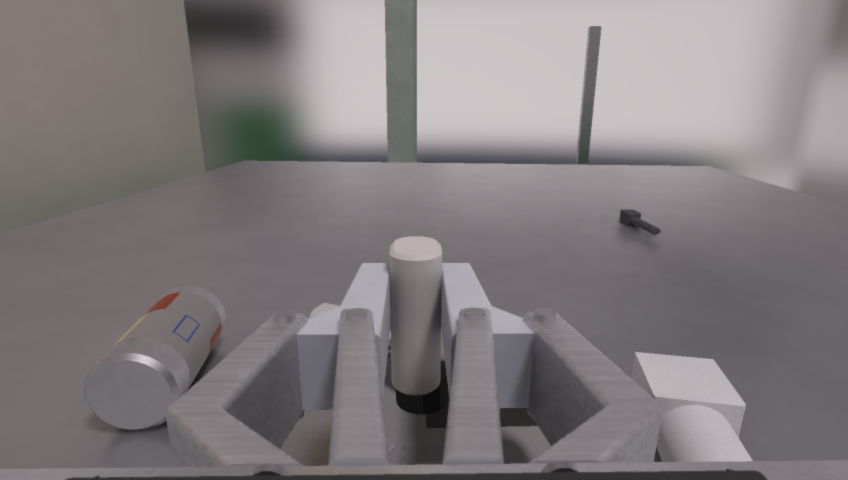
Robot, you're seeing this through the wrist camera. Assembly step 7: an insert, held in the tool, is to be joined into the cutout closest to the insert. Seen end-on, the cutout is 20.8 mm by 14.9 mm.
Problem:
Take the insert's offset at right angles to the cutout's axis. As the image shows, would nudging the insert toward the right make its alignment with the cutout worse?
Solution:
No
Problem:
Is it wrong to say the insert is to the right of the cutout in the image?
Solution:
Yes
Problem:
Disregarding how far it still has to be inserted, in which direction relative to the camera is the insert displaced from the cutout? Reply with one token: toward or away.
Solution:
away
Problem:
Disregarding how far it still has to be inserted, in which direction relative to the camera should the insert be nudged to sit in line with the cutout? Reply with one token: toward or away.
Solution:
toward
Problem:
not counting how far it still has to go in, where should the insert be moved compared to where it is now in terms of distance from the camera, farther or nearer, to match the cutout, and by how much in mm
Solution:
nearer, 7 mm
